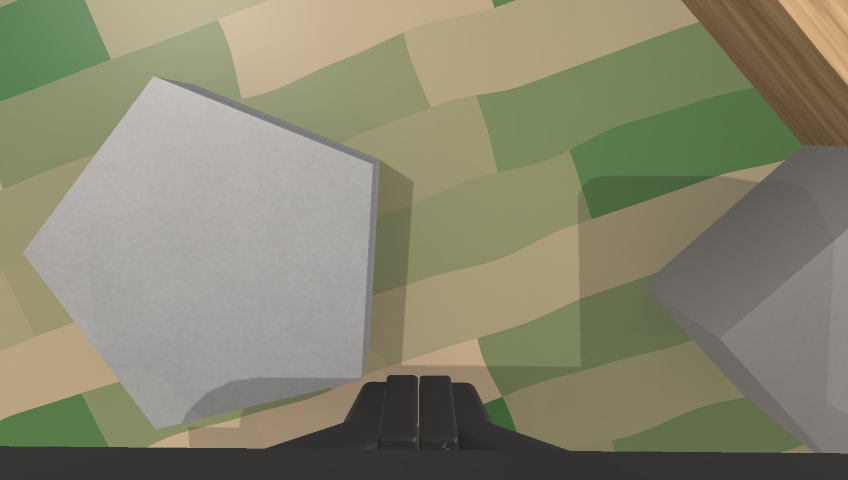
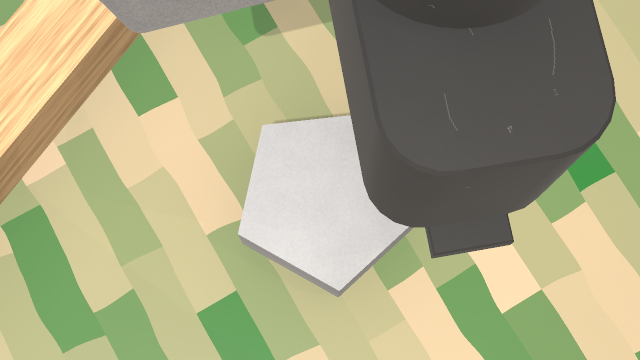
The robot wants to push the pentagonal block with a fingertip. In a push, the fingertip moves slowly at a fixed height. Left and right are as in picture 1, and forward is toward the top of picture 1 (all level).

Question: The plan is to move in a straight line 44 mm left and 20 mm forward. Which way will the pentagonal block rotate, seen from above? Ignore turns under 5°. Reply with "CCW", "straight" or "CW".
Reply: CW

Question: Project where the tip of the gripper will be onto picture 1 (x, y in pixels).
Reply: (172, 337)

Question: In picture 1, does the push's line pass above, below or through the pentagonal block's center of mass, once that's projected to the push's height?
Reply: Below it
